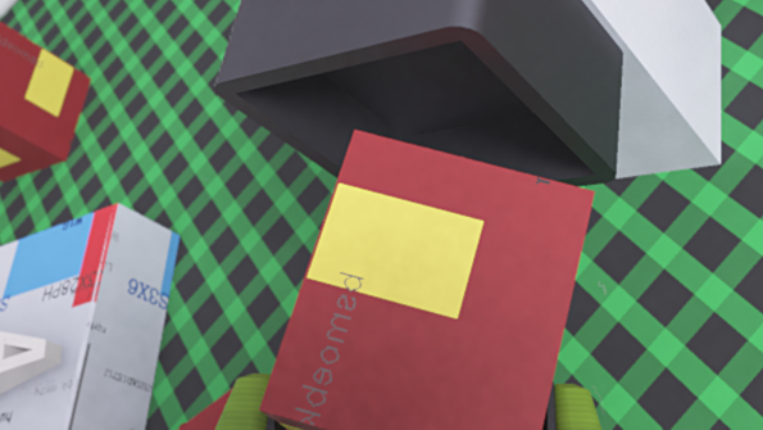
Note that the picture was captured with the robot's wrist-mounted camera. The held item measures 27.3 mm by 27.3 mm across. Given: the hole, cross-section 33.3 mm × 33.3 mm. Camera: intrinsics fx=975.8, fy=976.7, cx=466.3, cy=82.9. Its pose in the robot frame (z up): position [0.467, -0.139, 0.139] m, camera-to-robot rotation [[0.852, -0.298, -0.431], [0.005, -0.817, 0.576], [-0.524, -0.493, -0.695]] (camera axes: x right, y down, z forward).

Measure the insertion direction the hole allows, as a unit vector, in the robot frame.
[0.15, 0.99, 0.00]

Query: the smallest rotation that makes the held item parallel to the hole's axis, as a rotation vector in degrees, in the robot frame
[-1, 0, 9]

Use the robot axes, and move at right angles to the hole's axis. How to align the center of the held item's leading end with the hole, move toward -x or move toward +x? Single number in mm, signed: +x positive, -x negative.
-6

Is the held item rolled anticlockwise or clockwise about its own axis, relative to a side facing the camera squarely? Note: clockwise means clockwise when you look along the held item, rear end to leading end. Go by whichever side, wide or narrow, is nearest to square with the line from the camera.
Anticlockwise

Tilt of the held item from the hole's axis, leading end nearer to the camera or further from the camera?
Nearer

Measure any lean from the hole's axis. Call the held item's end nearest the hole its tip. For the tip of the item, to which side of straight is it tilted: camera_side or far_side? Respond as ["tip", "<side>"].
["tip", "camera_side"]

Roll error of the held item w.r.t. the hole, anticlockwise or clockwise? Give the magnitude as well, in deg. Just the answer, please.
Clockwise, 34°

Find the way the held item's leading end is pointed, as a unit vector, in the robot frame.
[0.30, 0.95, 0.01]

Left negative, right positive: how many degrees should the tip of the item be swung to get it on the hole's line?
-7°
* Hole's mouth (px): [420, 135]
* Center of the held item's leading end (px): [471, 198]
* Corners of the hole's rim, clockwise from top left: [234, 93], [460, 40], [596, 174], [390, 203]
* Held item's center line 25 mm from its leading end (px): [413, 404]
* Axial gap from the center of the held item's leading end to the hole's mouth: 8 mm
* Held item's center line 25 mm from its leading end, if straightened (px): [441, 407]
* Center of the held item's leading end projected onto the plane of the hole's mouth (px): [478, 143]
